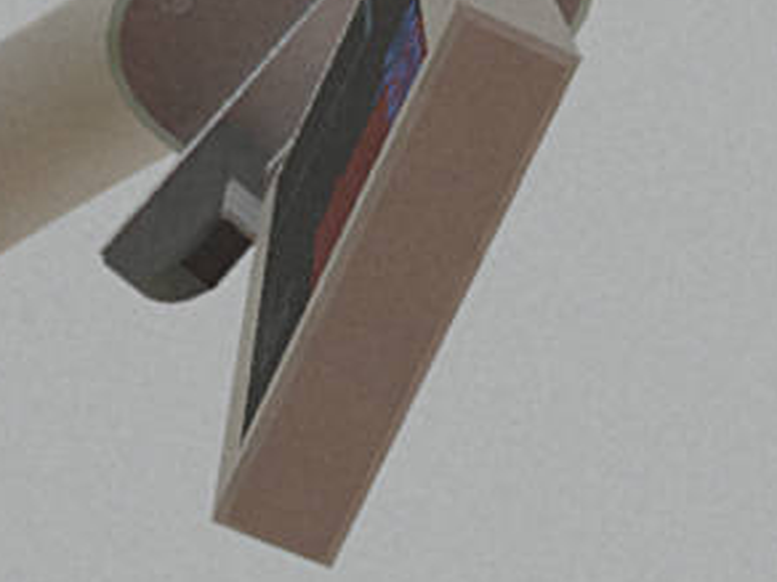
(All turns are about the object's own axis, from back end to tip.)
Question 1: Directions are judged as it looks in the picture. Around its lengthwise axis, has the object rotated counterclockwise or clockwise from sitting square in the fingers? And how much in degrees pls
16° counterclockwise
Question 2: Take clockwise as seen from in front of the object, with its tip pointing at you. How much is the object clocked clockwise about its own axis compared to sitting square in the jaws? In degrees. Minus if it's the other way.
-16
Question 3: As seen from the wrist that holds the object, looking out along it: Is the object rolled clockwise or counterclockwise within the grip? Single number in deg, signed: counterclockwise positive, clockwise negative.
-16
